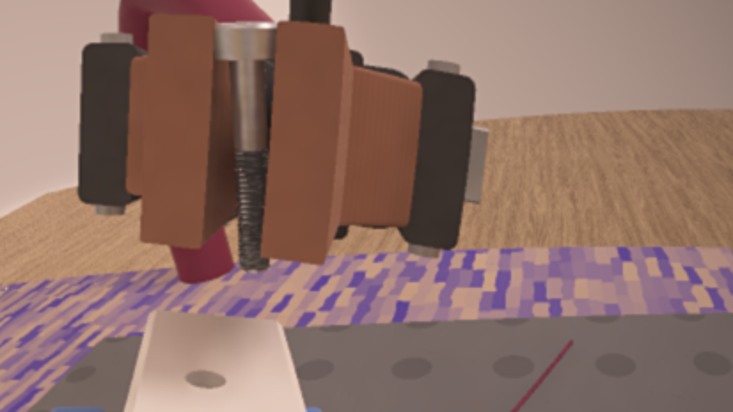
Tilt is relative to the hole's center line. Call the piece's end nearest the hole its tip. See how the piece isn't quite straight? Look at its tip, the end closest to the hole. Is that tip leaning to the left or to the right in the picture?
Right
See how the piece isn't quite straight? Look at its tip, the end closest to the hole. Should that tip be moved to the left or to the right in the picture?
Left
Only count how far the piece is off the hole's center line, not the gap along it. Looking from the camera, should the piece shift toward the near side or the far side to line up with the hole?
Near side
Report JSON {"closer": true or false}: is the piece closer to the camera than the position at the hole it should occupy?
{"closer": false}
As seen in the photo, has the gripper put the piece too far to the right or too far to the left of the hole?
It has put it too far to the right.
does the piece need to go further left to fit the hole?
yes
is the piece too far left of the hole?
no
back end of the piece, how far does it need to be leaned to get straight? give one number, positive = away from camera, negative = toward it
+9°
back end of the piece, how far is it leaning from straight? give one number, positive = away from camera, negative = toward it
-9°
